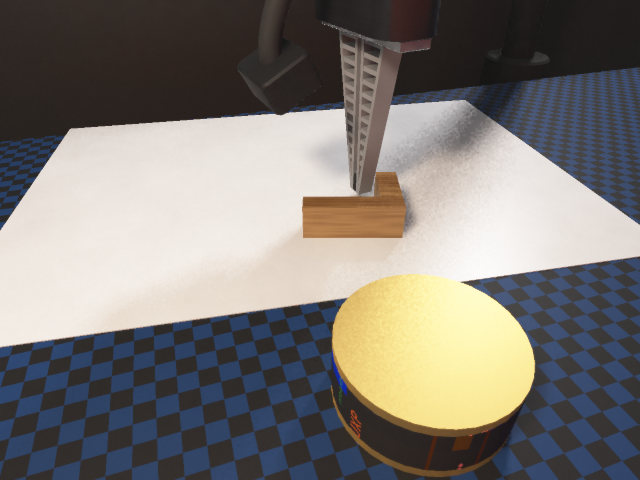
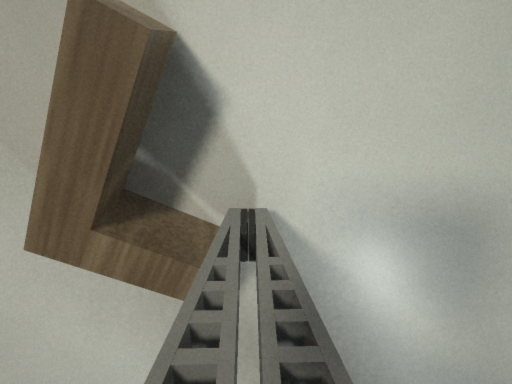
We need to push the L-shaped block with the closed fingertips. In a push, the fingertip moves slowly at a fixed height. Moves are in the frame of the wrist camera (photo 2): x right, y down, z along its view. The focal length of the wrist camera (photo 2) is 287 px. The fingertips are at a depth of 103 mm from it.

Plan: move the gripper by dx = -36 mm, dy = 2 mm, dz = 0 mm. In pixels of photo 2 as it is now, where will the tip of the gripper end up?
(149, 226)

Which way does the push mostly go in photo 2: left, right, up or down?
left

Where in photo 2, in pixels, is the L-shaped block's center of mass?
(121, 182)

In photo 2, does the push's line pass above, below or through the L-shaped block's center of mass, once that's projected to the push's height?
Below it

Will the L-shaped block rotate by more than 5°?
Yes
